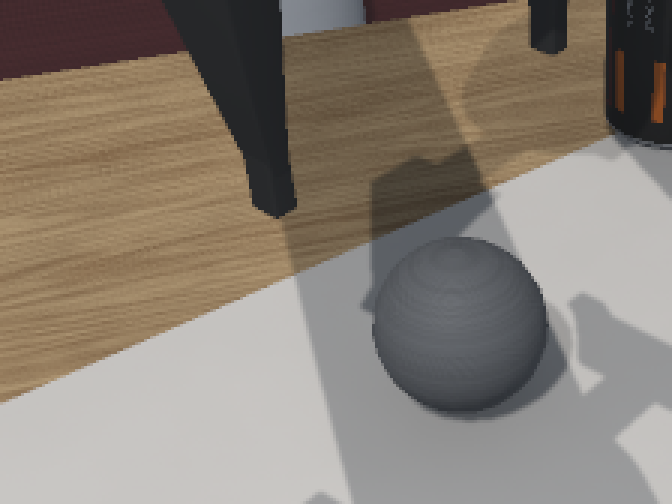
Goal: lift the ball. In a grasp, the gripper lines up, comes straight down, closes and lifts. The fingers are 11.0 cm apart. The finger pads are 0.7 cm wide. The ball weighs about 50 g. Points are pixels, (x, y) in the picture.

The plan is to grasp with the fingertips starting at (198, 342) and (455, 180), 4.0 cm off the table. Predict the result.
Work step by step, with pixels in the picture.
Way in: clear.
Between the pads: nothing. They close 1.5 cm to the side of it.
Answer: The fingers miss it, and close on air.
